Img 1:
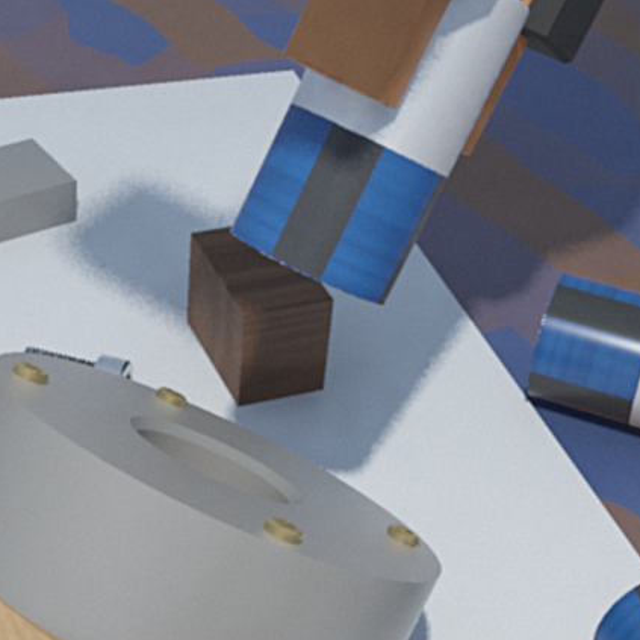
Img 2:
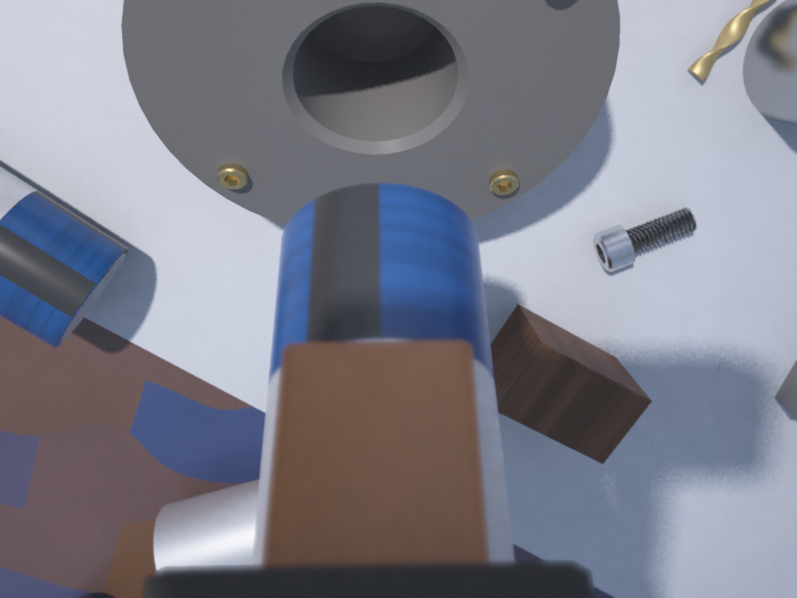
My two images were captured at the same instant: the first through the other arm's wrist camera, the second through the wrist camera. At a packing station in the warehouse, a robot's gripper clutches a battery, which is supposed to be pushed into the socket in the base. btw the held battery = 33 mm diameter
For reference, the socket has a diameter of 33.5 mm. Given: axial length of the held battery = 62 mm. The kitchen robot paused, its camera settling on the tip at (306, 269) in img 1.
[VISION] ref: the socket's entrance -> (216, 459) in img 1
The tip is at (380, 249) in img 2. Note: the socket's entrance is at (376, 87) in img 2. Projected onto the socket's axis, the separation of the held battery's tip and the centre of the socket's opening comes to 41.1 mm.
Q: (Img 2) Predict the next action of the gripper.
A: It's lined up and straight, so push it straight in.
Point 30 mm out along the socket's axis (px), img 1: (281, 321)
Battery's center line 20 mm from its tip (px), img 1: (352, 174)
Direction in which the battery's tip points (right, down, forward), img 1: [-0.43, 0.89, 0.16]
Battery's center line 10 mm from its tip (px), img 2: (380, 298)
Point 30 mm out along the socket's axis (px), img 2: (379, 199)
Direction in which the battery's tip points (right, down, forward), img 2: [-0.02, -0.83, 0.56]
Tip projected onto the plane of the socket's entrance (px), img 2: (376, 86)
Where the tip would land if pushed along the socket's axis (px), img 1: (216, 459)
